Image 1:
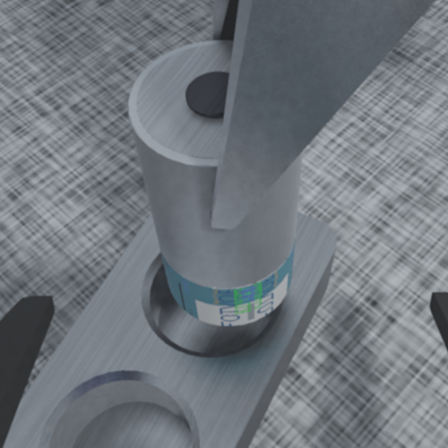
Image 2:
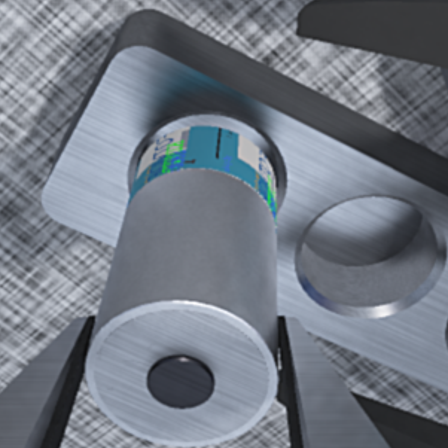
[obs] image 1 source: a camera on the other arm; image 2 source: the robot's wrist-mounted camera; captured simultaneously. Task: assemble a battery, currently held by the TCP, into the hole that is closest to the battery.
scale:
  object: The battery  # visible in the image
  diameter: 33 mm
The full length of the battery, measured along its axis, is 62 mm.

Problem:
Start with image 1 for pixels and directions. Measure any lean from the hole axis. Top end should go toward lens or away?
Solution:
toward
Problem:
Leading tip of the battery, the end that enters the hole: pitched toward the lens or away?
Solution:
Toward the lens
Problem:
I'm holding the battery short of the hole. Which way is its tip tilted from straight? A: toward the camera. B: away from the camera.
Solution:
A
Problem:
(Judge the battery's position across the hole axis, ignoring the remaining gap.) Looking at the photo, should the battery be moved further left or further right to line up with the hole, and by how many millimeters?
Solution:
Further left, 5.2 mm
